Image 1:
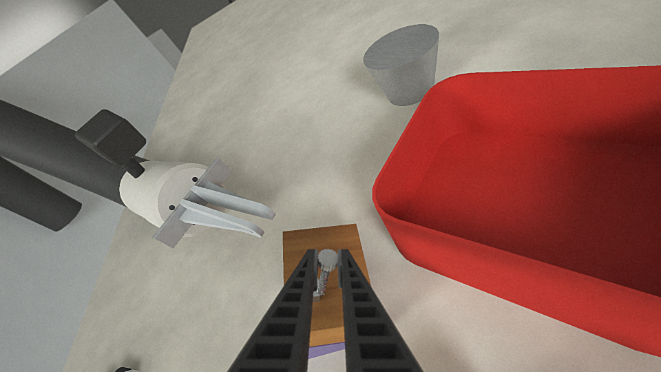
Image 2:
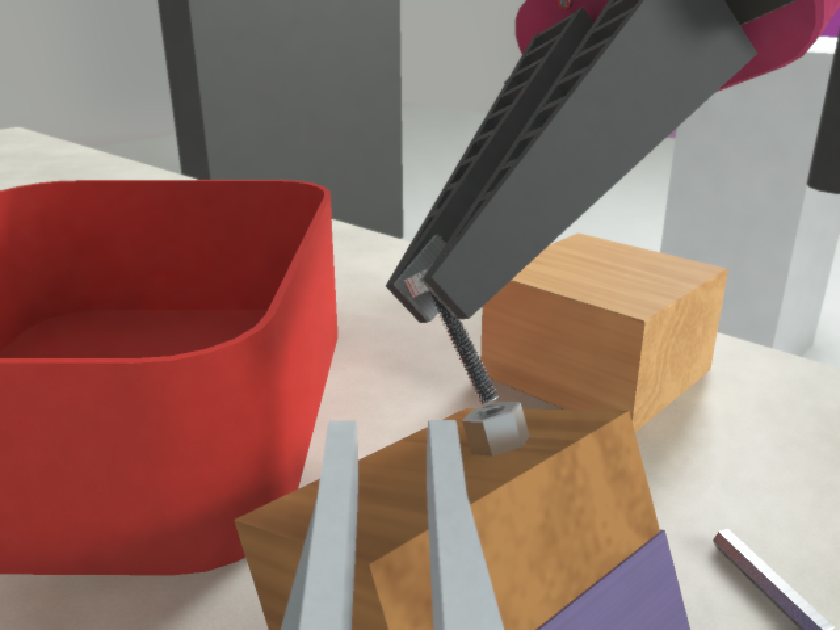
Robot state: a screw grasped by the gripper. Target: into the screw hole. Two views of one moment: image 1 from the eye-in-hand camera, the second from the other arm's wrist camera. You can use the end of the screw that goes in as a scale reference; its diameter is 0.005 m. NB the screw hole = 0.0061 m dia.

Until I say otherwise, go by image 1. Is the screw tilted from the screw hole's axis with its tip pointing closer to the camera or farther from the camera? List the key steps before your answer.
Tip at [321, 292]
30 mm back along its center line: [327, 263]
If it were straight, that would be at [319, 268]
The difference has a component of 5.4 px farther from the camera
At about 1.62 px/mm, that's 5.4 / 1.62 = 3.3 mm
Its tail end leans asin(3.3 / 30) = 6° that way, so its tip points closer to the camera
Final answer: Closer
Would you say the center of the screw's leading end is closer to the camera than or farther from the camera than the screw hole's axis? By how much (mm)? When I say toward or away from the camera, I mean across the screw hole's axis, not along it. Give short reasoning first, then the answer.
Image 1: tip at [321, 292], screw hole at [312, 286]
Image 2: tip at [490, 400], screw hole at [491, 410]
Let g be the gap along the axis, d the offset away from image 1's camera, and s the offset to the right in image 1
s ≈ 4.8 mm
In image 1 it looks -3.8 mm out along the axis: 0.42 g + 0.91 d - 0.03 s = -3.8
In image 2 it looks 2.4 mm out along the axis: 0.97 g - 0.15 d + 0.19 s = 2.4
Solving: g = 0.9 mm, d = -4.4 mm
Final answer: Closer, 4.4 mm
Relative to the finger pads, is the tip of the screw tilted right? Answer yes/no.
No
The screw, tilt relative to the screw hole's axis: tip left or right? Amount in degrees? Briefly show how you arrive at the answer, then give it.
Tip at [321, 292]
30 mm back along its center line: [327, 263]
If it were straight, that would be at [319, 268]
The difference has a component of 8.0 px right
At about 1.78 px/mm, that's 8.0 / 1.78 = 4.5 mm
Its tail end leans asin(4.5 / 30) = 9° that way, so its tip points left
Final answer: Left, 9°
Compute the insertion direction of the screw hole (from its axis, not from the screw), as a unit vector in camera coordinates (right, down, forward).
[0.00, 0.70, 0.72]
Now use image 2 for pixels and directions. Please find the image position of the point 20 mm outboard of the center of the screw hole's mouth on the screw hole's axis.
[468, 328]
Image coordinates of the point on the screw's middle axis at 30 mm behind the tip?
[436, 288]
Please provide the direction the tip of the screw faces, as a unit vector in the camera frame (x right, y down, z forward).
[0.44, 0.90, 0.04]
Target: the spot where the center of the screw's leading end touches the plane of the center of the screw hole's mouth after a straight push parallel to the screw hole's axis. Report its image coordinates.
[491, 403]
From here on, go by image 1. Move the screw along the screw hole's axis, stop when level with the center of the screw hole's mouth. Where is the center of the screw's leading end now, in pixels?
[321, 292]
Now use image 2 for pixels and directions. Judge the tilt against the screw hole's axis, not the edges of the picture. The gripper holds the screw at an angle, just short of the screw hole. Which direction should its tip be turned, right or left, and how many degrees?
Left, 10 degrees
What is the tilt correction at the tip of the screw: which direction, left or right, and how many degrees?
Left, 10°
